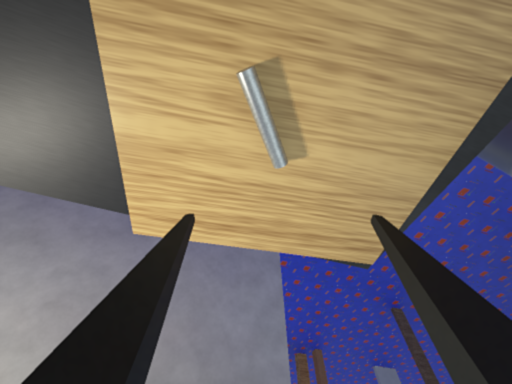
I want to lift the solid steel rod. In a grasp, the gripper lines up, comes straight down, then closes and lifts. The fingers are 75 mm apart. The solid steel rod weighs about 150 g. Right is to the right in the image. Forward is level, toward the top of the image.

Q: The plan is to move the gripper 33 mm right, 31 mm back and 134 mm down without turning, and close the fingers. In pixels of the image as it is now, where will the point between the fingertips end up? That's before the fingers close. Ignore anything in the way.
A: (303, 150)

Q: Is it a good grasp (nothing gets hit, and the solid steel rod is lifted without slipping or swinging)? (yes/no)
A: no

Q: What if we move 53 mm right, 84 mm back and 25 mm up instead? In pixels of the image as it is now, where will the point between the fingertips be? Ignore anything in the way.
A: (373, 365)

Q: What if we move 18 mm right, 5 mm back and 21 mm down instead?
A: (314, 197)

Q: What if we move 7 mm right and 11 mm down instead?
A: (295, 201)

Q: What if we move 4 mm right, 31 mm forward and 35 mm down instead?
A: (290, 118)
